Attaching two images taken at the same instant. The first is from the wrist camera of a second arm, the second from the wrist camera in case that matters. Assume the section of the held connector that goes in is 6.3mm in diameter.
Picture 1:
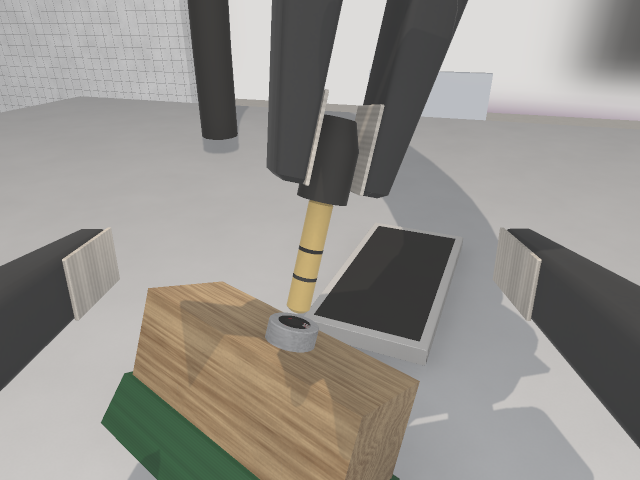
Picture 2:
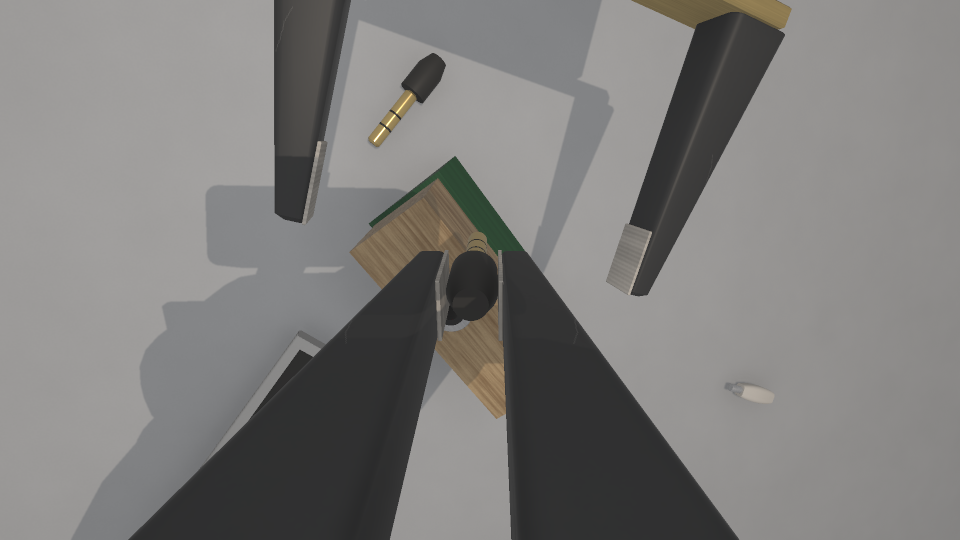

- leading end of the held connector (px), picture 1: [297, 310]
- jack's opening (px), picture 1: [294, 321]
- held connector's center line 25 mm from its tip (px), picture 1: [317, 218]
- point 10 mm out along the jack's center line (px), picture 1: [300, 295]
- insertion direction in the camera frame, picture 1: [-0.23, 0.96, 0.16]
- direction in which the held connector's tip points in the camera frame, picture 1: [-0.21, 0.96, 0.20]
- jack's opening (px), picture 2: [450, 312]
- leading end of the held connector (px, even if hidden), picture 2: [477, 240]
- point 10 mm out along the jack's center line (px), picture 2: [447, 325]
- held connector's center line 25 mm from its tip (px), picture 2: [474, 266]
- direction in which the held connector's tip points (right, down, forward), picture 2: [0.01, -0.34, 0.94]
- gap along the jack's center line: 18 mm
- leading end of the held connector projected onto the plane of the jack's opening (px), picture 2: [480, 224]
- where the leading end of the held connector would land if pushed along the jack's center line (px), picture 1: [282, 371]

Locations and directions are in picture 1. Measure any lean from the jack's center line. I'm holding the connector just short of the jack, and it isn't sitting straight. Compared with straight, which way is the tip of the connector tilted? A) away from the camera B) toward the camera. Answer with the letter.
A

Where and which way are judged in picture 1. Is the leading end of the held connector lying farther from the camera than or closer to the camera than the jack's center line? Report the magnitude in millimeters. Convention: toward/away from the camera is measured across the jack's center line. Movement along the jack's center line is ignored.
40 mm closer

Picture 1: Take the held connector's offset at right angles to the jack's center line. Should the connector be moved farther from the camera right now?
Yes
